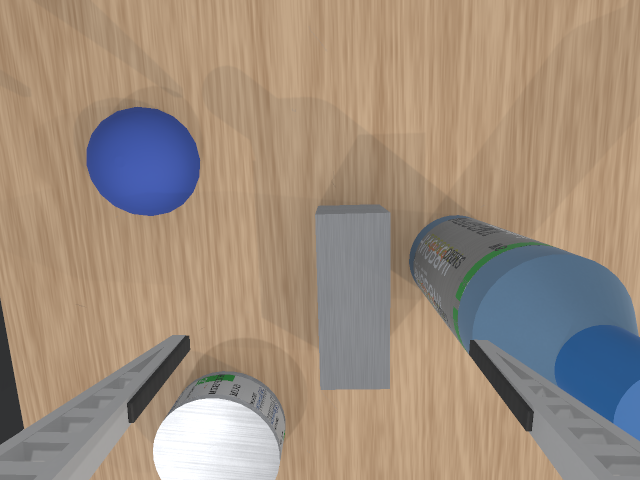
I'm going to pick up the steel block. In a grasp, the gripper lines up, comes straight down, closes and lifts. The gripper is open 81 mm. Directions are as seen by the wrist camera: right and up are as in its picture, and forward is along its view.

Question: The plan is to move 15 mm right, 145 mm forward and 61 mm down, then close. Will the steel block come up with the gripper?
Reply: No.

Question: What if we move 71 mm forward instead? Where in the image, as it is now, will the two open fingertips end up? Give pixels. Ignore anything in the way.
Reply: [239, 303] and [412, 305]

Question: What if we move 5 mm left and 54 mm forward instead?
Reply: [220, 309] and [409, 312]
